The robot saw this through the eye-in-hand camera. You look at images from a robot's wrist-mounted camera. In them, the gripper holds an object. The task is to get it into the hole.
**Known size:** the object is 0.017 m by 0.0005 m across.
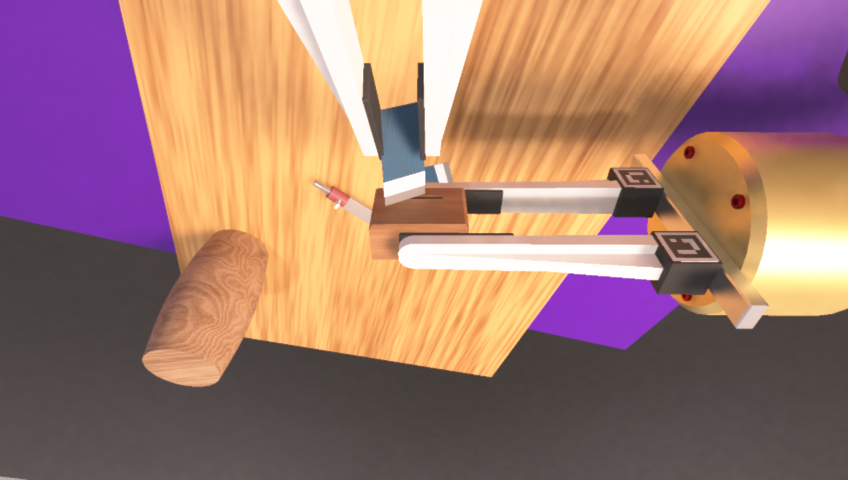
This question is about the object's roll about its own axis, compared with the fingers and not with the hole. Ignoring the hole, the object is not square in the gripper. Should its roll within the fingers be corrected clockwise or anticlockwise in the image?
Clockwise
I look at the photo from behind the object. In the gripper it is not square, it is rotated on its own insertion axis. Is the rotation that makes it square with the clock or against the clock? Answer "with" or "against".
with
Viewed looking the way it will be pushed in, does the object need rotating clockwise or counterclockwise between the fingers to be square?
clockwise
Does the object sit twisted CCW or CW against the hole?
It sits twisted 30° CCW.
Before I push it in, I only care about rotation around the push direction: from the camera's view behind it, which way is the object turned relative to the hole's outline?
Counterclockwise
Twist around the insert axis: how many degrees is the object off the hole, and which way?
30°, counterclockwise
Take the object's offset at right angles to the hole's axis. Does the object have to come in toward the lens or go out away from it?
out
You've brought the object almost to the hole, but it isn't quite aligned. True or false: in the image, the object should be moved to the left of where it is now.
False
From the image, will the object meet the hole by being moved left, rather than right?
No
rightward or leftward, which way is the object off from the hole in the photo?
leftward
